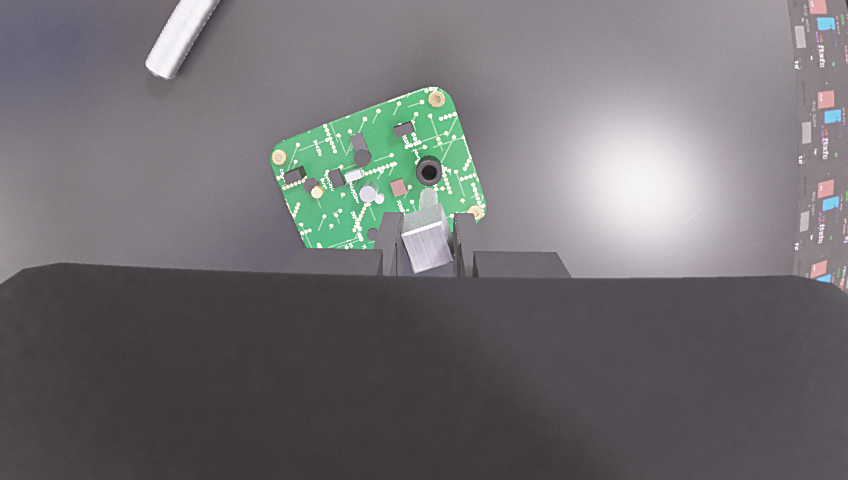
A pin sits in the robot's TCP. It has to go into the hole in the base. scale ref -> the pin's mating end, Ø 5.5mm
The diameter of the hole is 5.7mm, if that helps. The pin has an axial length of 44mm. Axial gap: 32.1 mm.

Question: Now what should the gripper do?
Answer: It's lined up and straight, so push it straight in.
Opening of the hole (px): (429, 173)
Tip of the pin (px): (428, 196)
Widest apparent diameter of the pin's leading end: 18 px
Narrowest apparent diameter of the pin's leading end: 17 px
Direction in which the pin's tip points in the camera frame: [0.01, -0.35, 0.94]
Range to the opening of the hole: 18.2 cm
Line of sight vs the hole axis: 13°
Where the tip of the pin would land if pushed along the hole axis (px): (429, 173)
